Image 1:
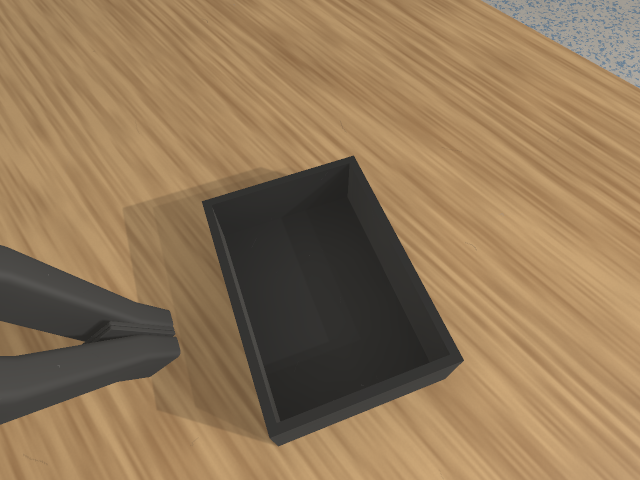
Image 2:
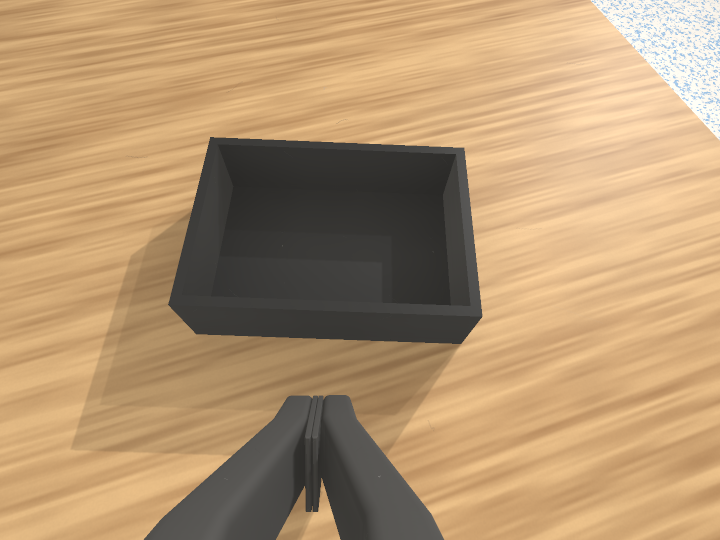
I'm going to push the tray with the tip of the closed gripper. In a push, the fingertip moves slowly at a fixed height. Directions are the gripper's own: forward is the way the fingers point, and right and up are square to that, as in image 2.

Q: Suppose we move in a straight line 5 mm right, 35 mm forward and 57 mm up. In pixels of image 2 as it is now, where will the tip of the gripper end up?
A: [333, 261]

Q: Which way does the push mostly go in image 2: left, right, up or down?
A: up

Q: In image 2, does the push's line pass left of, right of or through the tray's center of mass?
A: Through it

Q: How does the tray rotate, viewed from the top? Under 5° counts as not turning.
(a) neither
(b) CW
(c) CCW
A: a

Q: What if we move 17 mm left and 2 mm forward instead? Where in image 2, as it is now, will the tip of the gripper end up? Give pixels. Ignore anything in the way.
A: [270, 423]
